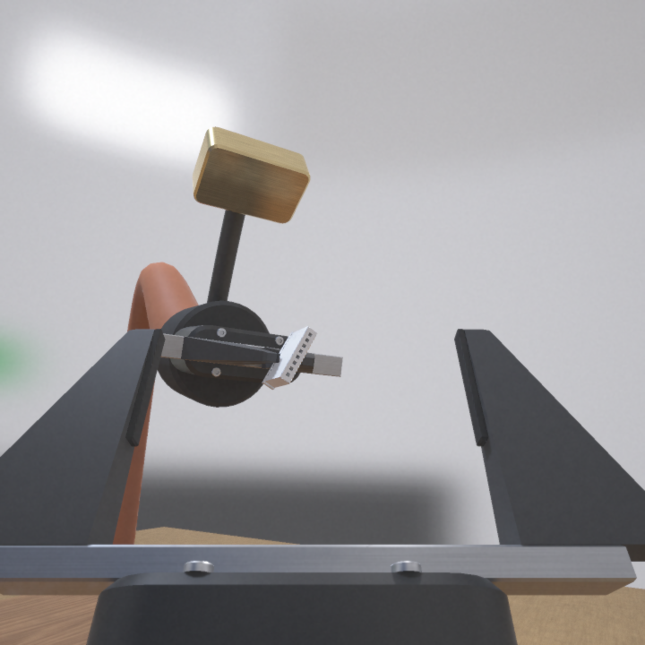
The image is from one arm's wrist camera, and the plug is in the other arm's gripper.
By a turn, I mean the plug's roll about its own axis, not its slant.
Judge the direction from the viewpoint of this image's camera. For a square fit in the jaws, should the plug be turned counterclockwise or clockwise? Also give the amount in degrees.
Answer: 28 deg counterclockwise

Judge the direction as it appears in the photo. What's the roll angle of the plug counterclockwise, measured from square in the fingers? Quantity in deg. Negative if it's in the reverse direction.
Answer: -28

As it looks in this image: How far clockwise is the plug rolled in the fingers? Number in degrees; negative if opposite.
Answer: 28

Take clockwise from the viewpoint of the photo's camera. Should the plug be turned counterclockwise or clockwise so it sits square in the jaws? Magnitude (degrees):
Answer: 28 deg counterclockwise
